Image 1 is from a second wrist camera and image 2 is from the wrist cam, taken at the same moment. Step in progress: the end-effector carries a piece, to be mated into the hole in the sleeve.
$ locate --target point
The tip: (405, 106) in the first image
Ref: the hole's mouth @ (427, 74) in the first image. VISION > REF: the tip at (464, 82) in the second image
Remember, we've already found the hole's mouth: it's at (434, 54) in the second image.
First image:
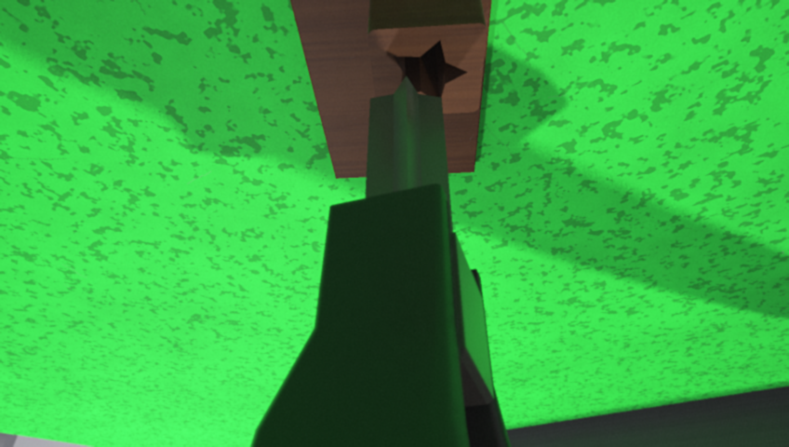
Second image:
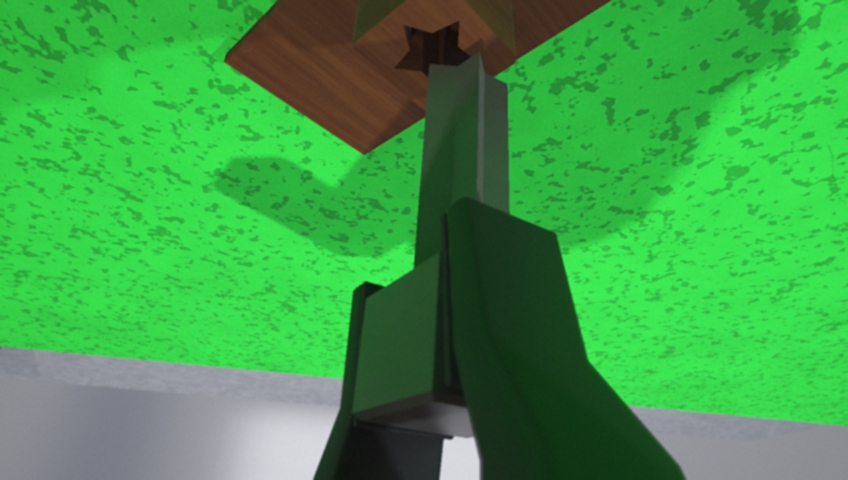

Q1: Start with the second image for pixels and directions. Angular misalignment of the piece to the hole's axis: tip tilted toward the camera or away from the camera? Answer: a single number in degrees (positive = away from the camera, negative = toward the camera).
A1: -2

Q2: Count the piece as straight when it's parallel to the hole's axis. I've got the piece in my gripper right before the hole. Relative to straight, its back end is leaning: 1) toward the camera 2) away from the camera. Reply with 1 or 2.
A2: 2

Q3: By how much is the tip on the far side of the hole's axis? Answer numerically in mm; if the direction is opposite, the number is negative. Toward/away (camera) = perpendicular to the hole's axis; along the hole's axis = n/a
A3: 1.6

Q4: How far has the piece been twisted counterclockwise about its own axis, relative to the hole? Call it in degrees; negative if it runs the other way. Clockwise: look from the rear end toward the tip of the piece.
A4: 15

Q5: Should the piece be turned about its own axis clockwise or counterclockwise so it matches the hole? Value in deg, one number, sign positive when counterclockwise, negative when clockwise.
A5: -15

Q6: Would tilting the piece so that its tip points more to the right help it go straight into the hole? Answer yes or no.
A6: no

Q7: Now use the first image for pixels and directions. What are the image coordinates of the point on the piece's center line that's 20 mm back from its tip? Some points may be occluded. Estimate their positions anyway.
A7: (406, 171)

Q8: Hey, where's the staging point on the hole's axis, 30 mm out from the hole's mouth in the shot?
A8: (433, 177)

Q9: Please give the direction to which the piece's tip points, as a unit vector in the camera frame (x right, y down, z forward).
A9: [0.00, -0.80, 0.60]

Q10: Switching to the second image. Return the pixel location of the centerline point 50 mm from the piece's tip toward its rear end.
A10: (456, 328)

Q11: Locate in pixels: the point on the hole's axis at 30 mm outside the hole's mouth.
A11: (431, 175)

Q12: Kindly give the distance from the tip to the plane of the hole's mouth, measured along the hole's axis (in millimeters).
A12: 6.0 mm

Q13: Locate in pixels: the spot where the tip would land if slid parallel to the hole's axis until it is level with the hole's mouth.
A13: (464, 60)

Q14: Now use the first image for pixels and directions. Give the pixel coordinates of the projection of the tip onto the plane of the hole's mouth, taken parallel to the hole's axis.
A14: (405, 88)

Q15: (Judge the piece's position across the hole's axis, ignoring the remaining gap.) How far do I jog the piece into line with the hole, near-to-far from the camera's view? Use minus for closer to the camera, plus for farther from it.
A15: -3.5 mm

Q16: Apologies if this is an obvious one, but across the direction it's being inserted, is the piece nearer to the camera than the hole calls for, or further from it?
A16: further
